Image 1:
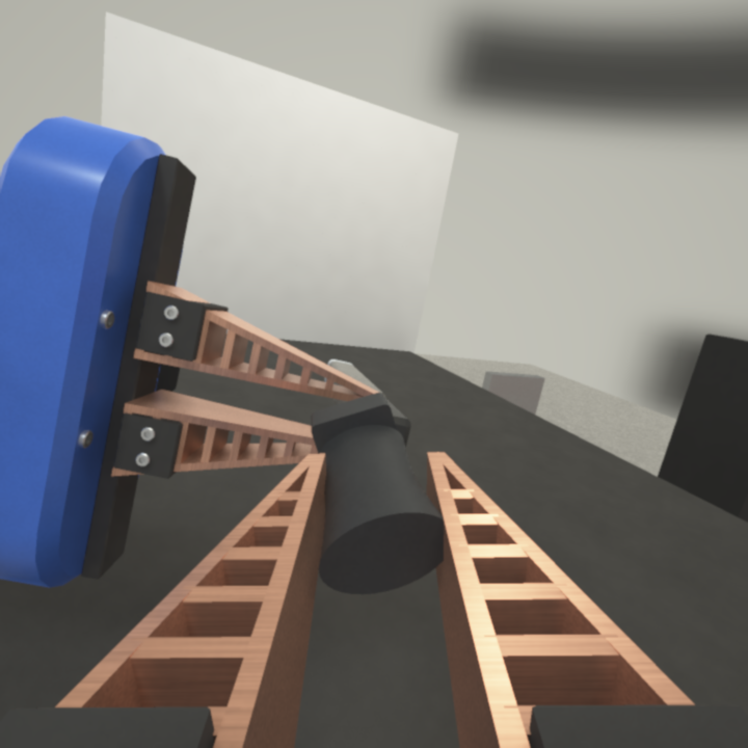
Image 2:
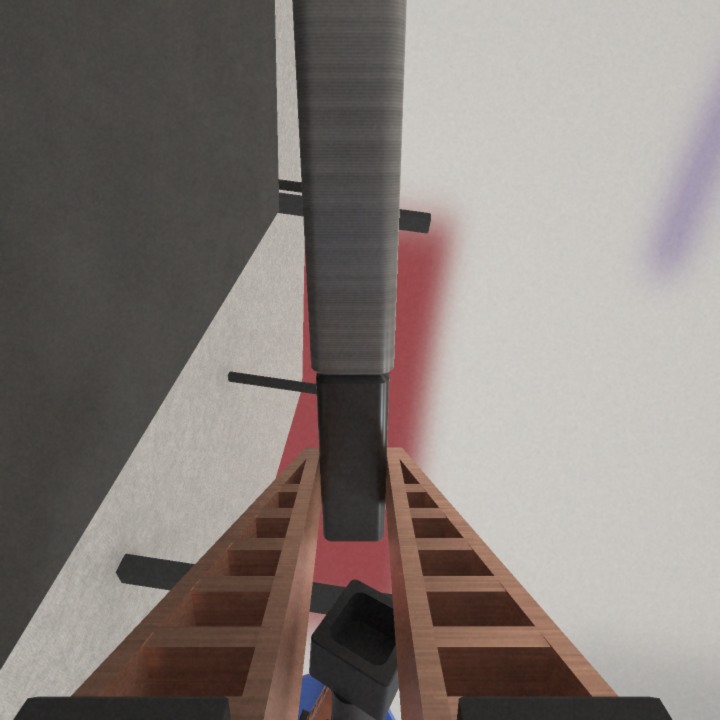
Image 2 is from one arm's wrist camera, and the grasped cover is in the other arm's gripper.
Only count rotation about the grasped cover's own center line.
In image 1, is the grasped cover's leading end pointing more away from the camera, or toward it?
away
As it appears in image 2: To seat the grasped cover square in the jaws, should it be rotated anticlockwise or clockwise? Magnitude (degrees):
14° anticlockwise
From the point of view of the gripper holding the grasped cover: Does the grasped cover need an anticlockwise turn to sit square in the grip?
no
